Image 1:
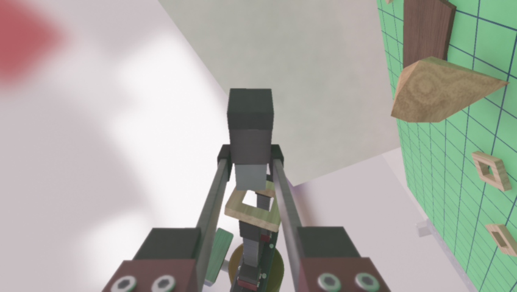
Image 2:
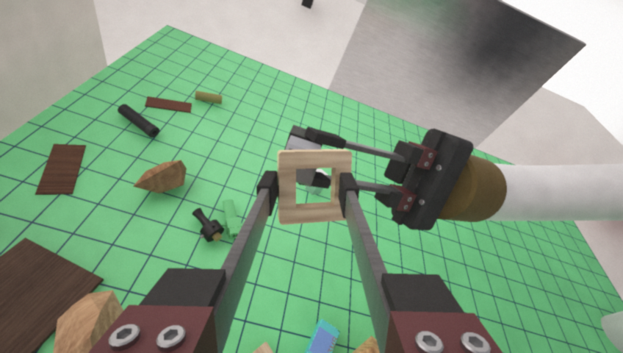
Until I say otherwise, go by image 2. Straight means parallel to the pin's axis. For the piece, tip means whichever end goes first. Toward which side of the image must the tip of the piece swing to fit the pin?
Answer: Right
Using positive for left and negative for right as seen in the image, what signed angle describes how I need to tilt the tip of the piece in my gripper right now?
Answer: -13°
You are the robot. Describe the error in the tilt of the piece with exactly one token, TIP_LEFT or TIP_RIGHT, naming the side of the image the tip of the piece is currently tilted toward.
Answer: TIP_LEFT
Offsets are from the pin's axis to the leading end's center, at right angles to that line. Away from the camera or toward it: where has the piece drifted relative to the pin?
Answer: Away from it
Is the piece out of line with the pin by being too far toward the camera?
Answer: No
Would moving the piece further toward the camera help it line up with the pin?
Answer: Yes
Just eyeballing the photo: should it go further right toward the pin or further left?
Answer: It should go further left.
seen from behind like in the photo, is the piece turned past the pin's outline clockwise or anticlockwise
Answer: anticlockwise
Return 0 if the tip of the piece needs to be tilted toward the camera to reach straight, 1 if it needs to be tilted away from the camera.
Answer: 0
